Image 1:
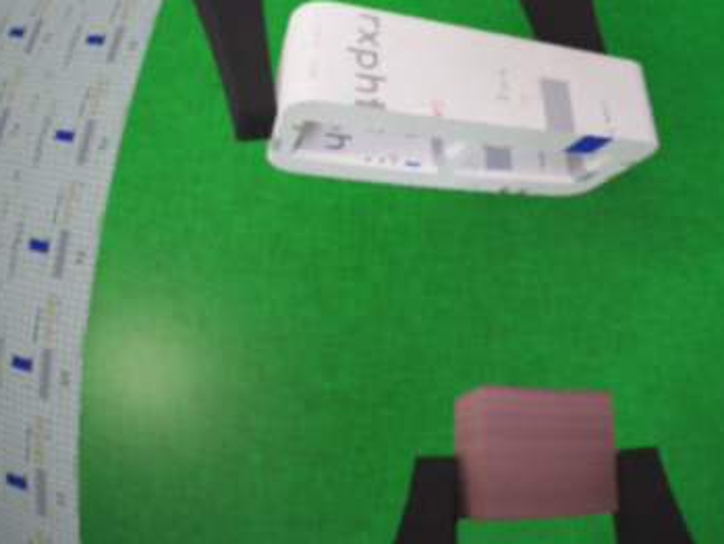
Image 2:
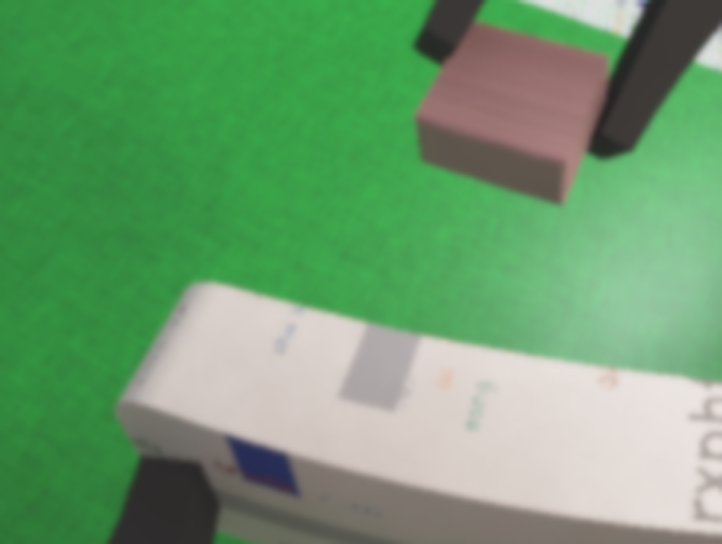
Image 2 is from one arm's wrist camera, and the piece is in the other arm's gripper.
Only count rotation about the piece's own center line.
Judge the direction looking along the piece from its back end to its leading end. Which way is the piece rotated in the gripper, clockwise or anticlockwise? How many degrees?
Clockwise, 25 deg
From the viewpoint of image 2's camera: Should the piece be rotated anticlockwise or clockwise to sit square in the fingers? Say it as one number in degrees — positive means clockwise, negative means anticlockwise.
25
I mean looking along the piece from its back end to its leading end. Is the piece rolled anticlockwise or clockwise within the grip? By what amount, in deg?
Clockwise, 25 deg
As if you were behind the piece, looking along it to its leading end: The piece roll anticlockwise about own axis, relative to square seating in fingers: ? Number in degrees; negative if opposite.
-25
